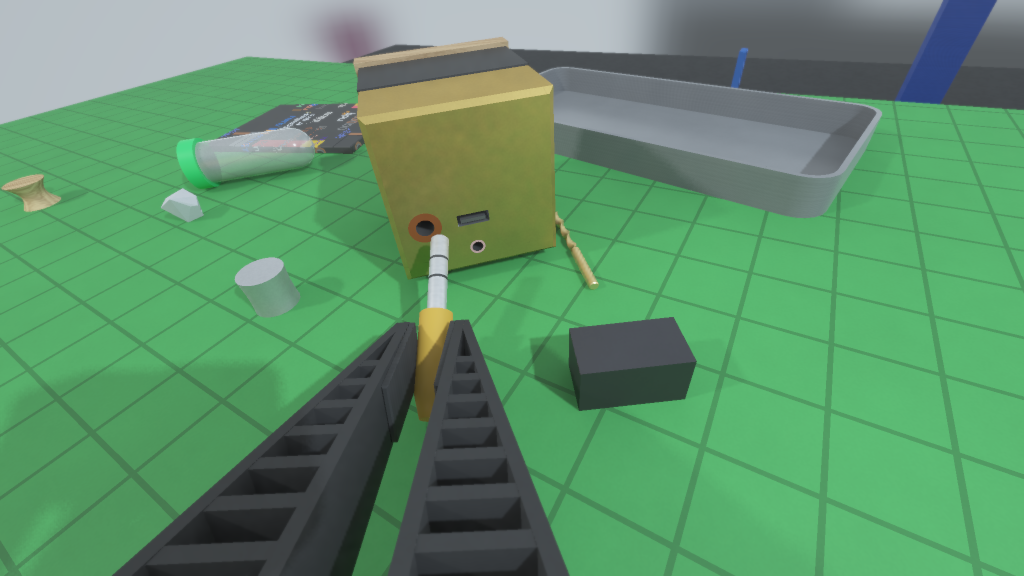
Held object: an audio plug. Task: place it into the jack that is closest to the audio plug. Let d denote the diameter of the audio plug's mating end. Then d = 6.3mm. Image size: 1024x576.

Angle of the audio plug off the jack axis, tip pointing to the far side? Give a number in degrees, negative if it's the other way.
-23

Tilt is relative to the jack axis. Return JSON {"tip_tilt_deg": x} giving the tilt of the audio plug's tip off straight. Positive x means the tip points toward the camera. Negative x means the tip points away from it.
{"tip_tilt_deg": 23}

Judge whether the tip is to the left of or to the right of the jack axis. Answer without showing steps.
Right

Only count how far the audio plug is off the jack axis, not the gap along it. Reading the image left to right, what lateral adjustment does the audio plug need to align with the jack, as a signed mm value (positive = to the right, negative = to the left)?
-4 mm

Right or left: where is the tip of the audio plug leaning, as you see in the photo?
right

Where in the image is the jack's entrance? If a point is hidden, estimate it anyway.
(425, 228)

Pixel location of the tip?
(440, 237)

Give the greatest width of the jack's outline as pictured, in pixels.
19 px

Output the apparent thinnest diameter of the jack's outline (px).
16 px

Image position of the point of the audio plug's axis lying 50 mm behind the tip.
(433, 374)

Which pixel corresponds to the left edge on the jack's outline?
(416, 230)

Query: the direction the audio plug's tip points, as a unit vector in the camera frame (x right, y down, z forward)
[-0.04, -0.88, 0.47]

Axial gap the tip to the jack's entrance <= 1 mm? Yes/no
No

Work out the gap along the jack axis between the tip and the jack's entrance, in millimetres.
9 mm

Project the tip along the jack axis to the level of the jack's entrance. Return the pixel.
(437, 225)

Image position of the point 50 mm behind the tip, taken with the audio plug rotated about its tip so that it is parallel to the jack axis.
(463, 335)
